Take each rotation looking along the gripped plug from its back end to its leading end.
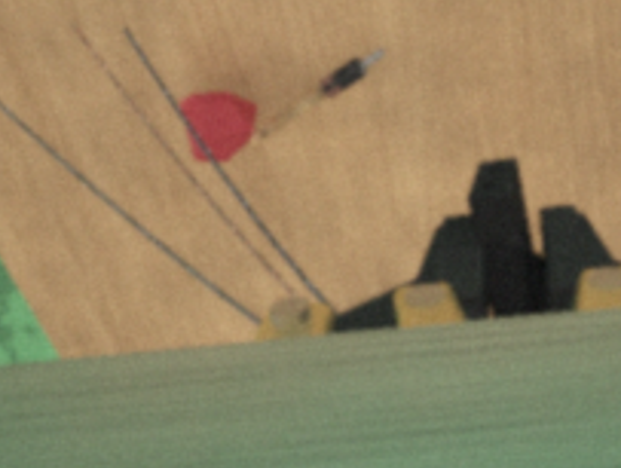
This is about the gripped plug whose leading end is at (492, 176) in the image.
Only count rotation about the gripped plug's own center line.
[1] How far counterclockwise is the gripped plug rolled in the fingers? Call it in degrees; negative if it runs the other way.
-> 8.1
